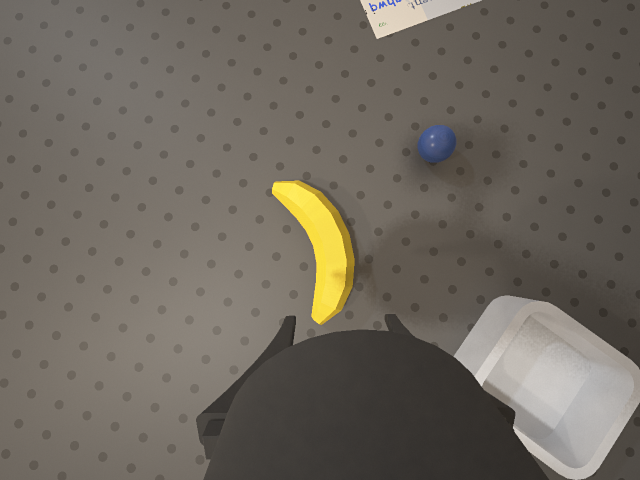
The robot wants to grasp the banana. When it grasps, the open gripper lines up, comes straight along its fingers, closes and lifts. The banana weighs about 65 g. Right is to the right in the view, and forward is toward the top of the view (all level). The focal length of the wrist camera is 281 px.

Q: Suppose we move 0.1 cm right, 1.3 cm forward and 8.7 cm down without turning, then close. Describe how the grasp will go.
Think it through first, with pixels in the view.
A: Open fingertips: (305, 282) and (361, 280)
Their height above the table: 0.8 cm
Way in: clear.
The fingers overlap it by 1.8 cm from their tips.
Width at the pads: 3.0 cm
Once gripped, the pads press on it about 5° from head-on.
Weight: about 65 g
Center of mass: (322, 243)
The pads can hold that.
Answer: It's held firmly, and lifts cleanly.

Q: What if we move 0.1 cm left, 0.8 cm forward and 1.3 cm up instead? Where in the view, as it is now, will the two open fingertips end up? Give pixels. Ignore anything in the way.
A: (291, 308) and (387, 306)

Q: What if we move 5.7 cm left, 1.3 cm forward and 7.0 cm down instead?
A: (230, 284) and (290, 283)
